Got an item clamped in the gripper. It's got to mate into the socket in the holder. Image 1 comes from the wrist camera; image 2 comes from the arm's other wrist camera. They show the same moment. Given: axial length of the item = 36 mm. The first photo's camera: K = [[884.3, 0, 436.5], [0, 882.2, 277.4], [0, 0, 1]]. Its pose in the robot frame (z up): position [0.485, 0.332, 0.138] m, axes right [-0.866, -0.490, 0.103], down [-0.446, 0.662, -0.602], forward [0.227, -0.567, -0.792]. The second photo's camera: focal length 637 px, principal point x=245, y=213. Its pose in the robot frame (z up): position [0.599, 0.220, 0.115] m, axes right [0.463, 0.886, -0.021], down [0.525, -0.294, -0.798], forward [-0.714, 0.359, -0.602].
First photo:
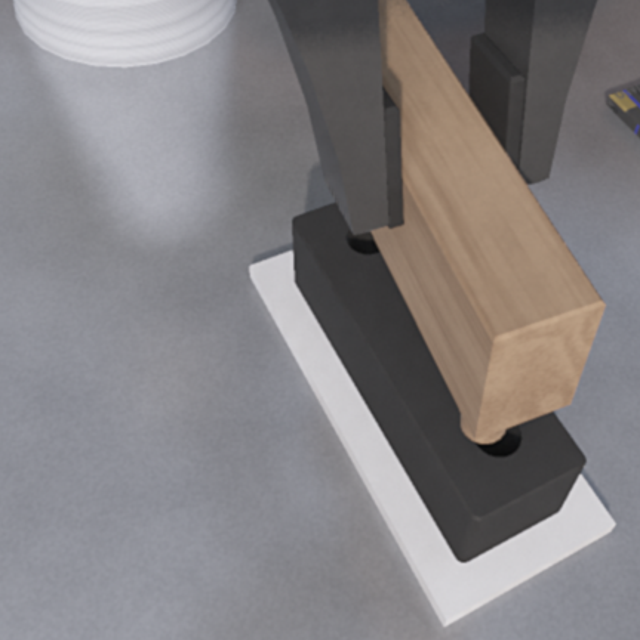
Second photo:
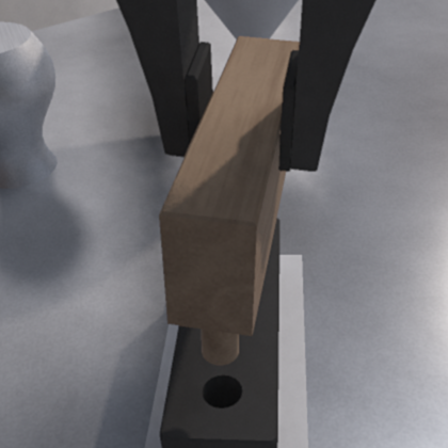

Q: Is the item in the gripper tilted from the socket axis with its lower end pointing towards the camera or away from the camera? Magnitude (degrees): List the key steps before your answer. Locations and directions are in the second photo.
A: If it were straight, the item would be seen about 48° from end-on
It's seen about 46° from end-on
Its top leans 48 - 46 = 2° towards the camera, so its lower end points away from the camera
=> away, 2°
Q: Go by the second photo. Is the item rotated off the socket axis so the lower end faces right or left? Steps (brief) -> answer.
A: Lower end at x=241, y=270
30 mm back along its center line: x=244, y=140
If it were straight, that would be at x=236, y=137
The difference has a component of 7.5 px right
At about 5.93 px/mm, that's 7.5 / 5.93 = 1.3 mm
Its top leans asin(1.3 / 30) = 2° that way, so its lower end points left
=> left
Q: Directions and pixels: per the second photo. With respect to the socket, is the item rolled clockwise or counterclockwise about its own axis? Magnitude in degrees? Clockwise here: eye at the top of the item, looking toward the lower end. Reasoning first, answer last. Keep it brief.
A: Across its lower end, its midline runs from x=225, y=268 to x=256, y=272
Matched to the socket, that would run from x=225, y=269 to x=256, y=270
So it's rolled about 7° clockwise
=> clockwise, 7°
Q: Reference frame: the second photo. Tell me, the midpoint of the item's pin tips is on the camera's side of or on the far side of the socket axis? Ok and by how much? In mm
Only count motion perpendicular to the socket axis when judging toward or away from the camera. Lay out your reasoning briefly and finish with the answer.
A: The second photo: lower end at x=241, y=270, socket at x=230, y=307
The first photo: lower end at x=423, y=307, socket at x=427, y=329
Let g be the gap along the axis, d the offset away from the second photo's camera, and s the offset to the right in the second photo
s ≈ 2.5 mm
In the second photo it looks 7.1 mm out along the axis: 0.7 g + 0.71 d - 0.01 s = 7.1
In the first photo it looks 3.1 mm out along the axis: 0.56 g - 0.61 d - 0.56 s = 3.1
Solving: g = 9.1 mm, d = 1.0 mm
=> far side, 1.0 mm
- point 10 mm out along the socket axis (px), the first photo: x=434, y=292
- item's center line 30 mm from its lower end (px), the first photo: x=433, y=167
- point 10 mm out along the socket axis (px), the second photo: x=228, y=270
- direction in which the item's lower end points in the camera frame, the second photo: [-0.02, 0.78, 0.62]
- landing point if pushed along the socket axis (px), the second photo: x=242, y=303
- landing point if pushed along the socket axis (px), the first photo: x=418, y=341
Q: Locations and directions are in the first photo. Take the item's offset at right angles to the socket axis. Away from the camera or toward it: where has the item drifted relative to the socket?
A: Toward it
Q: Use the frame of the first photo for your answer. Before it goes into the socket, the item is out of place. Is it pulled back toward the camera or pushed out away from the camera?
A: Pulled back
